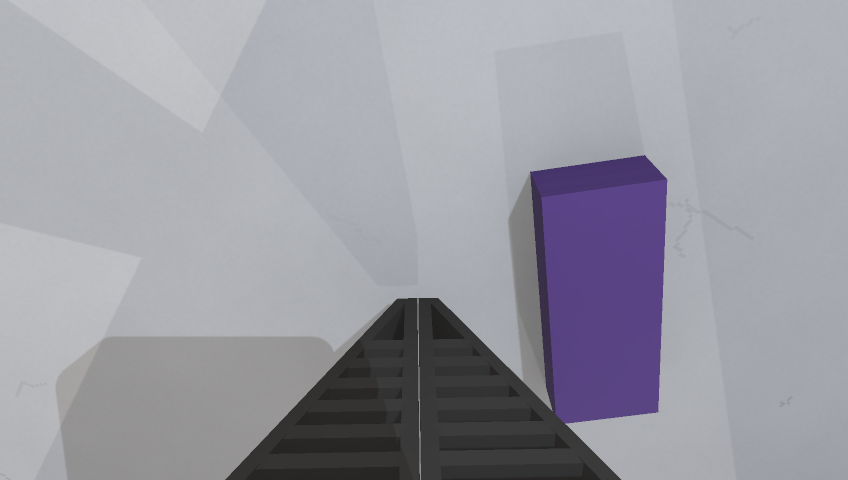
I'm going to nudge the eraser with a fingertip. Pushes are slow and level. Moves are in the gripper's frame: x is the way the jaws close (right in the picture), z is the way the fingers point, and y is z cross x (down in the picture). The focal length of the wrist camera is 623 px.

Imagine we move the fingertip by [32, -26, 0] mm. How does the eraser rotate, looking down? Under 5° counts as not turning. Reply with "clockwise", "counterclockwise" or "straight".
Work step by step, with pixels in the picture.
The push goes from [418, 321] to [584, 207].
In the picture, it goes mostly right.
The center of mass is at [597, 298].
The push's line passes above the center of mass.
Pushing right, above the center of mass, turns it clockwise.
Answer: clockwise

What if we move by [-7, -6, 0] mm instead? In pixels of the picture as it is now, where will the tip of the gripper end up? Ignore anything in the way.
[385, 299]
